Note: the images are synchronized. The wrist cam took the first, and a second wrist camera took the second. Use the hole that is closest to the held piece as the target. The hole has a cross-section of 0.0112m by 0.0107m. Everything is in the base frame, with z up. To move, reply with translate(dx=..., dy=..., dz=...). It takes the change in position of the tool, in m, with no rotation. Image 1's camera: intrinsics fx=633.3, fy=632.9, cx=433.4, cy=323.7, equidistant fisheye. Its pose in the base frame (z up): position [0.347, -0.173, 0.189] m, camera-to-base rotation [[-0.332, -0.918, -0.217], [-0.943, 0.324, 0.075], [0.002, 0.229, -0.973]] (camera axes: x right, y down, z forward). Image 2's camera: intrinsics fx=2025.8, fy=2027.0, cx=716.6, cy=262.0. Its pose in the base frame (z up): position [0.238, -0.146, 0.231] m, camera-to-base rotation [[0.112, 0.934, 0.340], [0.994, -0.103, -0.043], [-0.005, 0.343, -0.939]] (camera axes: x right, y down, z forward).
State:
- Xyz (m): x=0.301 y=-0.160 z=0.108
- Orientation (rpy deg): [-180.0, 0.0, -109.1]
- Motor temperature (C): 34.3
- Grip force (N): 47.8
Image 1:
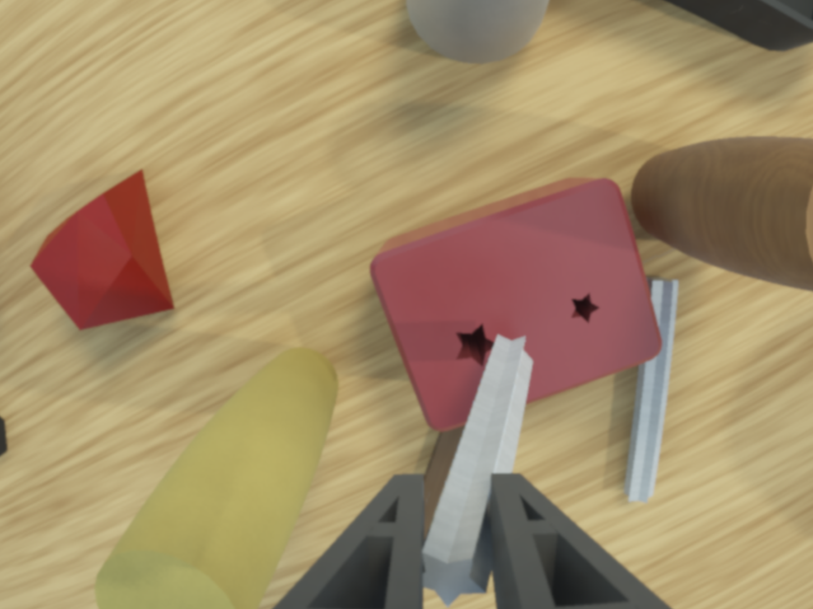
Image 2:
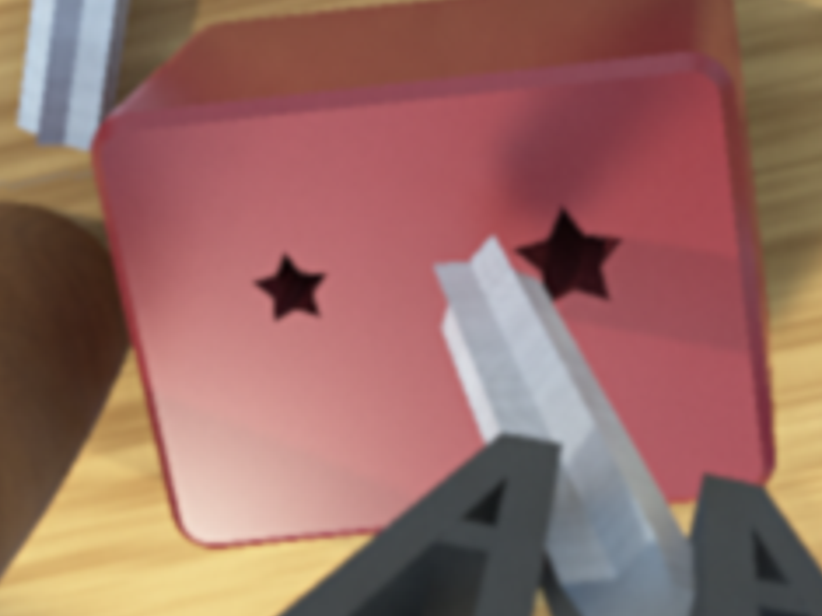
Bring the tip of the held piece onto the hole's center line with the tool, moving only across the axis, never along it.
translate(dx=0.002, dy=0.007, dz=0.000)

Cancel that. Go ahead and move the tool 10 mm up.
translate(dx=0.000, dy=0.000, dz=0.010)

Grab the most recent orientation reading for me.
[-180.0, 0.0, -109.1]
